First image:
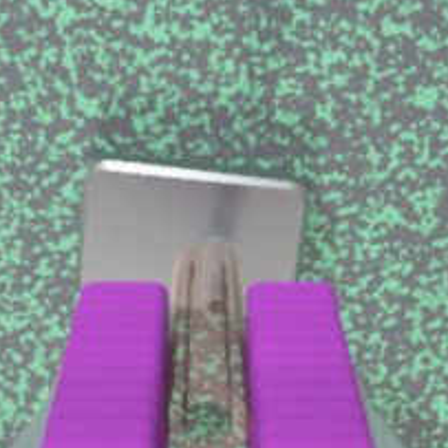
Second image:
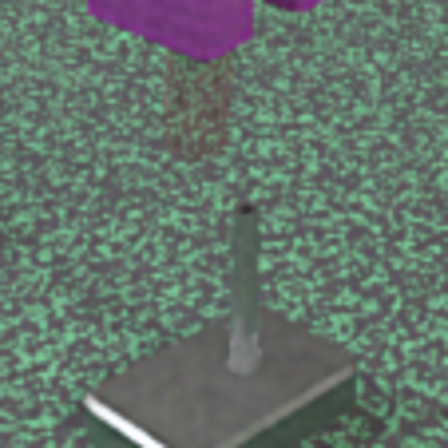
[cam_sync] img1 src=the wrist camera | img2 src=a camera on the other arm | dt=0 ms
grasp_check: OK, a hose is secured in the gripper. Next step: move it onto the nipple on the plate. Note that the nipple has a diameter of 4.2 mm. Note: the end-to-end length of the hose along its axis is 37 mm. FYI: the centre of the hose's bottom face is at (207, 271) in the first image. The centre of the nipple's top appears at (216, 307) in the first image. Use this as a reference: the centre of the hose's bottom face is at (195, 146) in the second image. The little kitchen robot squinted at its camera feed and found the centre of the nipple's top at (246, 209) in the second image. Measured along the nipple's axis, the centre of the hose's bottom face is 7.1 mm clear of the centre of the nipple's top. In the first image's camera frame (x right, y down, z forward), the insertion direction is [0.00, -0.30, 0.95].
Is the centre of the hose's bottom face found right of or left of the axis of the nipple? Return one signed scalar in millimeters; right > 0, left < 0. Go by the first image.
-1.1
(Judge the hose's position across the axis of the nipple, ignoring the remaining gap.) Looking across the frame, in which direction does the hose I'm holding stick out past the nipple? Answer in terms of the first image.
To the left.
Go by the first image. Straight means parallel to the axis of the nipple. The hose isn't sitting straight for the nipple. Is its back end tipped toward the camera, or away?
Away
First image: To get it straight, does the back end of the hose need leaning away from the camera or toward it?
Toward the camera
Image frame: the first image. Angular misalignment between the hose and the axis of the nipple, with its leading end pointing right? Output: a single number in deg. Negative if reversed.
0.0
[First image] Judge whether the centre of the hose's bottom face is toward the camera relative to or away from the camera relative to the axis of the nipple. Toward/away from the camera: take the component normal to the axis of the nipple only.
Toward
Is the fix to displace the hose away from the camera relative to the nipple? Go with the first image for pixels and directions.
Yes
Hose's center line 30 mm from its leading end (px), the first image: (207, 388)
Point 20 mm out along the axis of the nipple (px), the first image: (217, 369)
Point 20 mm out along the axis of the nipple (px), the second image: (247, 66)
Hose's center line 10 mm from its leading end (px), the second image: (198, 76)
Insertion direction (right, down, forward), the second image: [0.03, 0.85, 0.53]
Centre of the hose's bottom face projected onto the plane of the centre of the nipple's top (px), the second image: (195, 194)
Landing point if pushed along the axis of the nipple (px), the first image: (207, 253)
